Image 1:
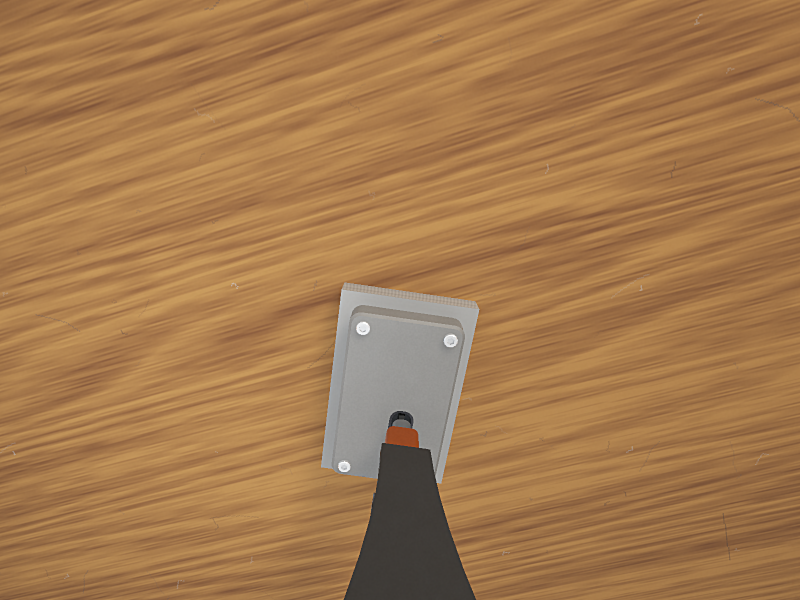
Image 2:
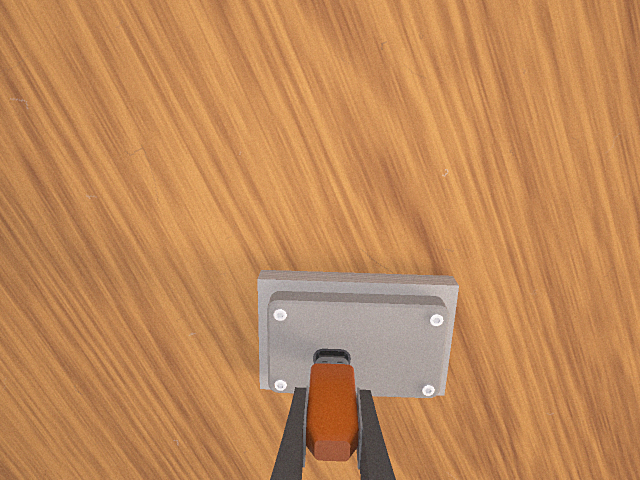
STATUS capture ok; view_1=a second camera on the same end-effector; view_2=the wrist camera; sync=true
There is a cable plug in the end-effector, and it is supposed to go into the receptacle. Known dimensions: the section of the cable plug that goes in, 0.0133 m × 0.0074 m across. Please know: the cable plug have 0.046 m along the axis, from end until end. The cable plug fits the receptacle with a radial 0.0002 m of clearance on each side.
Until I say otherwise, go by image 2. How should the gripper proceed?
It's lined up and straight, so slide it straight in.
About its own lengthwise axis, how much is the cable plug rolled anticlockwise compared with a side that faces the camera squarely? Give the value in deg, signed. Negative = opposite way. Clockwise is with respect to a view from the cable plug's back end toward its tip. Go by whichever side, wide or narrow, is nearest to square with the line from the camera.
-2
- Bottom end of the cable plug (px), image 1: [400, 433]
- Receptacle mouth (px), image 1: [400, 427]
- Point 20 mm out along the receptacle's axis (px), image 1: [400, 459]
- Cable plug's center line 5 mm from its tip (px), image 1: [400, 441]
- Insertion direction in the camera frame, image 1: [0.02, -0.32, 0.95]
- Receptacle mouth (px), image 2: [331, 359]
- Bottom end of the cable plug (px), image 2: [332, 364]
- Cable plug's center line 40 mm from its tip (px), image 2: [332, 437]
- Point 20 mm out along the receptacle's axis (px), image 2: [331, 389]
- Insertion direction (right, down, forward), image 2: [0.02, -0.32, 0.95]
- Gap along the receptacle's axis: 4 mm
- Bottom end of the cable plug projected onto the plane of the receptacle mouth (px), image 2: [332, 359]
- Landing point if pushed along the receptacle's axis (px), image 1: [400, 427]
